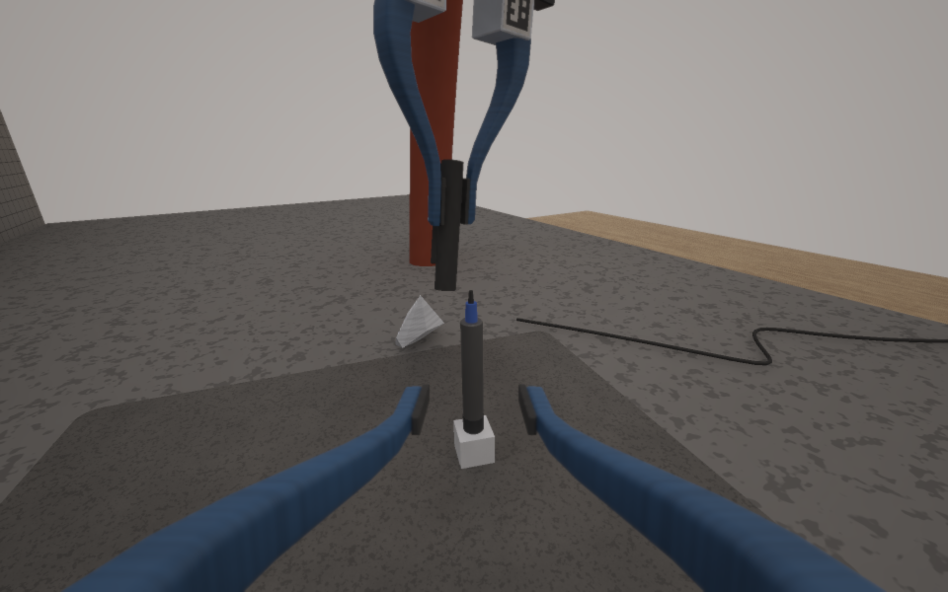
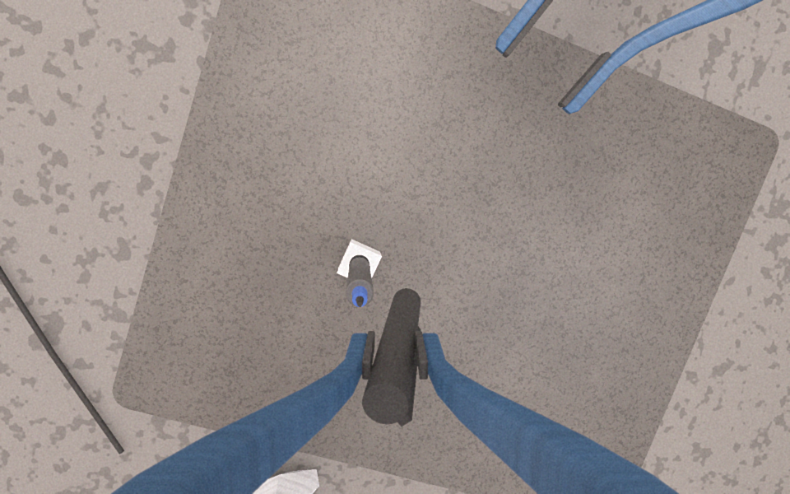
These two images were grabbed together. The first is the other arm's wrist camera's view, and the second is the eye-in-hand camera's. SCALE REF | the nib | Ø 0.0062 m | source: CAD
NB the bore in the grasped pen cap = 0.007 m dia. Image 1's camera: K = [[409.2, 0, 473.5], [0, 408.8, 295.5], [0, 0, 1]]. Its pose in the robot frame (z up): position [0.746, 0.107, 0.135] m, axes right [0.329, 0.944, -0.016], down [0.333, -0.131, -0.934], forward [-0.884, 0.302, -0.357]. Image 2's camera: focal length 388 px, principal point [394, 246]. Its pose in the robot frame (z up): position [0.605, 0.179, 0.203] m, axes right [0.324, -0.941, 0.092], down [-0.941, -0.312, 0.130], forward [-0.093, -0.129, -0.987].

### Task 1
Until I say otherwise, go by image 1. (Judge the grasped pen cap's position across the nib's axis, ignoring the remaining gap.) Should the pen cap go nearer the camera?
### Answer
No

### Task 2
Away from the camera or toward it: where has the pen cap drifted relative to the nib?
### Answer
Toward it

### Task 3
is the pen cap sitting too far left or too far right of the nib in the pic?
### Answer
too far left

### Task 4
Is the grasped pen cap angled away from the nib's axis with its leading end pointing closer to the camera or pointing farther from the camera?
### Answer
Closer

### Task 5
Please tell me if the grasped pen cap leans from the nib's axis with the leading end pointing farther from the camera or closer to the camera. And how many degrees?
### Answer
Closer, 12°

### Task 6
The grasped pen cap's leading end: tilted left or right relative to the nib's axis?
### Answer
Left

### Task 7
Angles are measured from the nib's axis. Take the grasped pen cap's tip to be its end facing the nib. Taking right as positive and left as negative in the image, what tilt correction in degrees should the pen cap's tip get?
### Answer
5°
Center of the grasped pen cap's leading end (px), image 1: [445, 289]
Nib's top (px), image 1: [470, 290]
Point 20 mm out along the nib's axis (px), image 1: [470, 250]
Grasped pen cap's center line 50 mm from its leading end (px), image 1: [451, 177]
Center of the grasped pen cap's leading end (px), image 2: [406, 301]
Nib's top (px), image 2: [359, 304]
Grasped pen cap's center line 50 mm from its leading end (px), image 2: [389, 385]
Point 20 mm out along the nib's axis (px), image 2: [360, 322]
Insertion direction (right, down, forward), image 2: [-0.09, -0.13, 0.99]
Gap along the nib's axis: 0.005 m
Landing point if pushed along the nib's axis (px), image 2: [405, 297]
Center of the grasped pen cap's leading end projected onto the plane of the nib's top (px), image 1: [445, 300]

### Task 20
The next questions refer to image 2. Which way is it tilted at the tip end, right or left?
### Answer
right

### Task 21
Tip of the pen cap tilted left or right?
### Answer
Right
